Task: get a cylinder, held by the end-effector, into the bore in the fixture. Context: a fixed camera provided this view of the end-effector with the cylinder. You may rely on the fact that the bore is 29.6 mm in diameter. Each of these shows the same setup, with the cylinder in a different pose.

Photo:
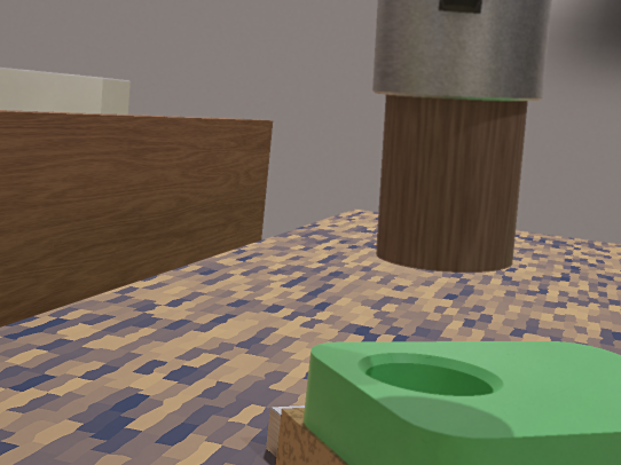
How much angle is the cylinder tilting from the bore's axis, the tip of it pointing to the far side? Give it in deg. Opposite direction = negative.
2.9
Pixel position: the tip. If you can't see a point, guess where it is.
(443,257)
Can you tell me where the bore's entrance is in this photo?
(429,373)
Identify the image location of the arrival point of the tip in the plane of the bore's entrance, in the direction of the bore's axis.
(426,386)

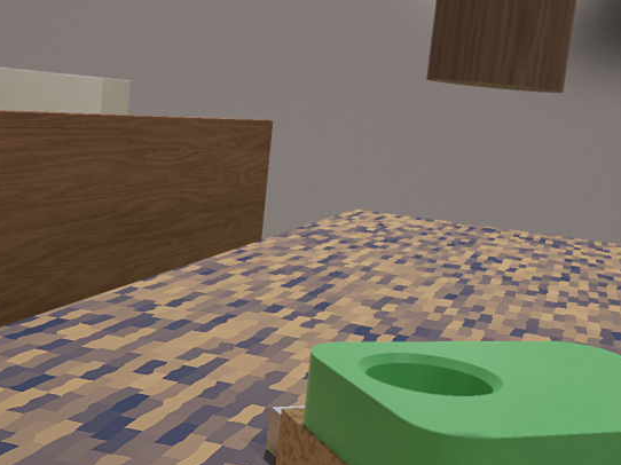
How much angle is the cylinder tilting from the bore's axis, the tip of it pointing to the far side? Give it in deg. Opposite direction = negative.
0.0
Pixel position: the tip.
(493,85)
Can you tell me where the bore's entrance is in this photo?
(429,373)
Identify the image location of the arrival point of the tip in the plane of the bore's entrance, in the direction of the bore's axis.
(453,380)

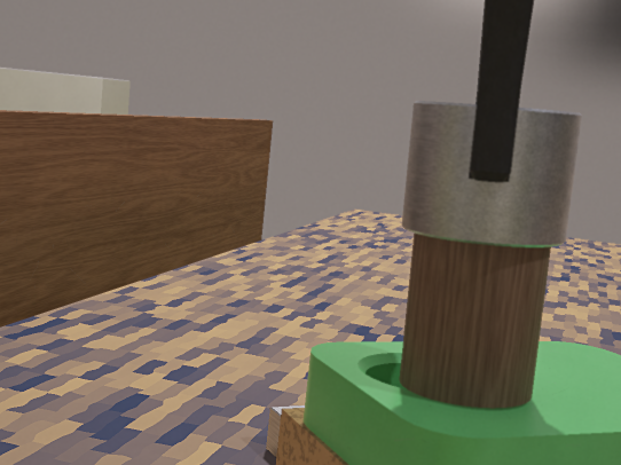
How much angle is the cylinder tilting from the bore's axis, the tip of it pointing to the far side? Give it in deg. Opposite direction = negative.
0.0
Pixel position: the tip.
(464,386)
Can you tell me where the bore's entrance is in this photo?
(429,373)
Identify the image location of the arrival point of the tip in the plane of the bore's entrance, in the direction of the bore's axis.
(464,389)

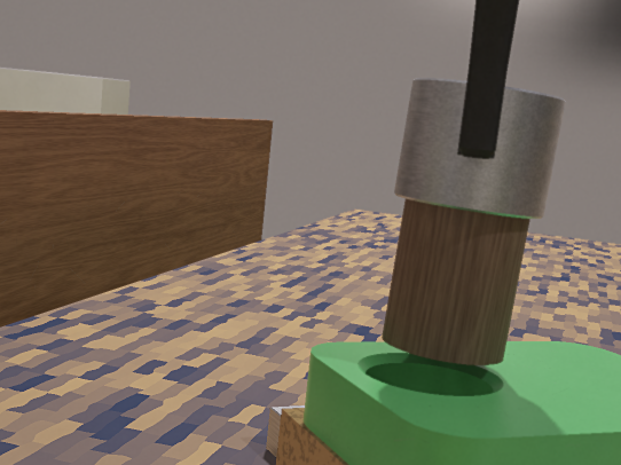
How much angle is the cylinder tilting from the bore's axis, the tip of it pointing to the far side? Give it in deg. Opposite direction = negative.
-1.9
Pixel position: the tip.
(442,347)
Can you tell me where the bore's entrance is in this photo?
(429,373)
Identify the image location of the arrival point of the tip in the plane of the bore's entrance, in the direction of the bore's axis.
(439,366)

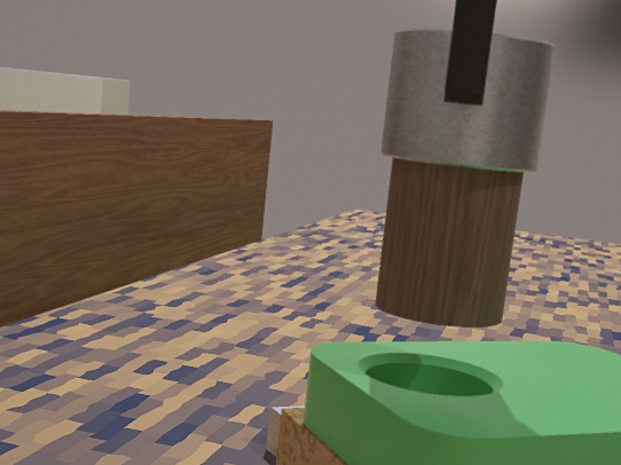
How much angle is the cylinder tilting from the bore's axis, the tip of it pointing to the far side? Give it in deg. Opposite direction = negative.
0.0
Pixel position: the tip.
(438,311)
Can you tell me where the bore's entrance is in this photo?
(429,373)
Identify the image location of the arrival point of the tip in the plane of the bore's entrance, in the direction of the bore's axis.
(429,373)

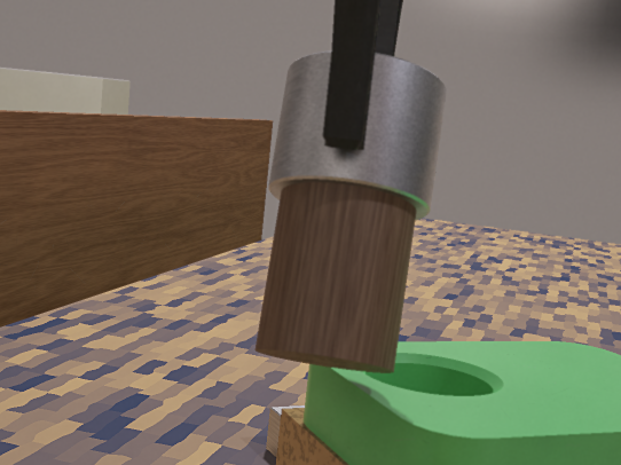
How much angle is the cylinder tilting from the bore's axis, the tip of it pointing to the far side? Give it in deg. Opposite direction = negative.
-19.7
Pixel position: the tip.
(324,361)
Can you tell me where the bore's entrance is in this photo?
(429,373)
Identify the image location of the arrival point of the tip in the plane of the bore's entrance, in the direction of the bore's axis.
(320,391)

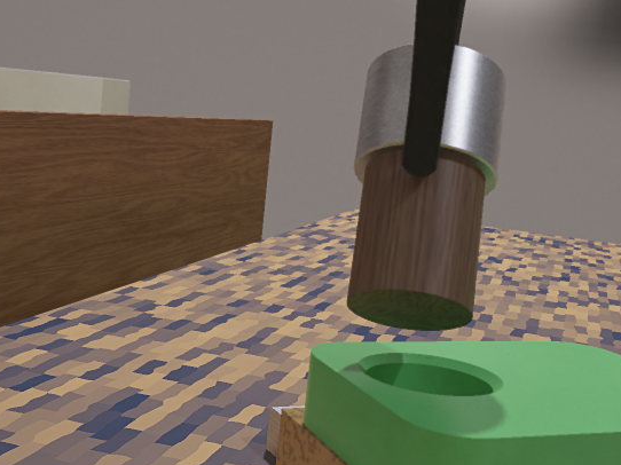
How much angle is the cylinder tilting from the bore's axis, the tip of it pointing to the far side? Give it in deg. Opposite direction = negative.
-29.8
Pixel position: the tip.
(409,311)
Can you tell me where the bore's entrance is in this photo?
(429,373)
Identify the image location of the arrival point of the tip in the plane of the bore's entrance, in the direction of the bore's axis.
(401,370)

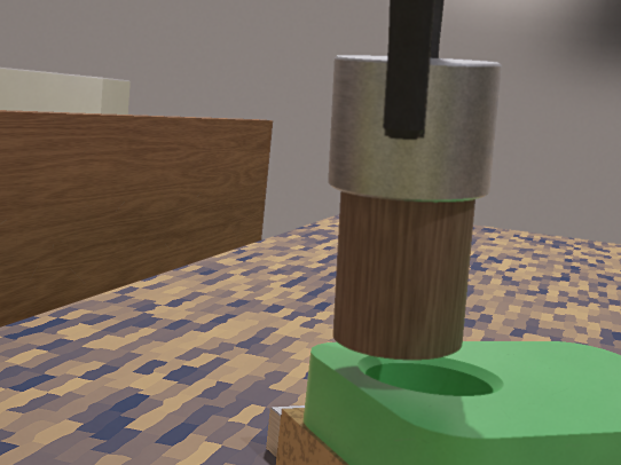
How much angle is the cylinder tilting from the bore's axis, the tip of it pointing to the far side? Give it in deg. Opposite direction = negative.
4.6
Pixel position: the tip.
(397,338)
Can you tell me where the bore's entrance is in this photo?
(429,373)
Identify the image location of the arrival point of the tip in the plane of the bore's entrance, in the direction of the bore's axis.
(392,375)
